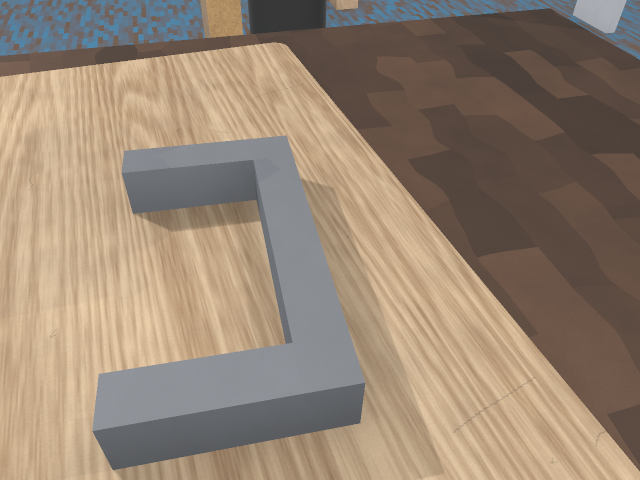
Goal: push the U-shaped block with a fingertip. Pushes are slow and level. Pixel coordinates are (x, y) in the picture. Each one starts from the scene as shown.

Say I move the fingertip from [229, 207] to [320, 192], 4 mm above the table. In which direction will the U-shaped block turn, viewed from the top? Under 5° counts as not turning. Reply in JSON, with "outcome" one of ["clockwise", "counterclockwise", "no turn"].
{"outcome": "clockwise"}

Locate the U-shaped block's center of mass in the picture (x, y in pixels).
[250, 258]

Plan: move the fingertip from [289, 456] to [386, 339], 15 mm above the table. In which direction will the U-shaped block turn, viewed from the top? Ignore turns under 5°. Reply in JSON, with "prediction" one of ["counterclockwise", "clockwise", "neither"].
{"prediction": "counterclockwise"}

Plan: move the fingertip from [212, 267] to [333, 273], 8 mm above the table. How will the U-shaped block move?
It slides along with almost no turn.

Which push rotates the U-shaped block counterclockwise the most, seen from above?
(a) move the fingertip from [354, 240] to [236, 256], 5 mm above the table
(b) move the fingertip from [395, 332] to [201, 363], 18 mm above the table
(a)

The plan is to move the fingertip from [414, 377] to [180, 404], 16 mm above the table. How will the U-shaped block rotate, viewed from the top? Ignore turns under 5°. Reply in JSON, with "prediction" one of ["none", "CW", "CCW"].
{"prediction": "CW"}

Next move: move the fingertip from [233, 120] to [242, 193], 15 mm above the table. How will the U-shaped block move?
It slides along with almost no turn.
